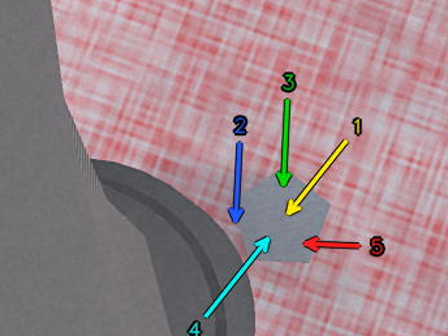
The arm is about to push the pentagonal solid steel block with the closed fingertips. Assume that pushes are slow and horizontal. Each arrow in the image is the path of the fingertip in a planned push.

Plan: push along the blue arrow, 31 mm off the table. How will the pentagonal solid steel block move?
It slides, and turns counterclockwise by about 40° (seen from above).

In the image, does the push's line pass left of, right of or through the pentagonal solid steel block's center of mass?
Left of it

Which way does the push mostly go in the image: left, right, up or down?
down

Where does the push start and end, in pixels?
From (239, 143) to (235, 220)
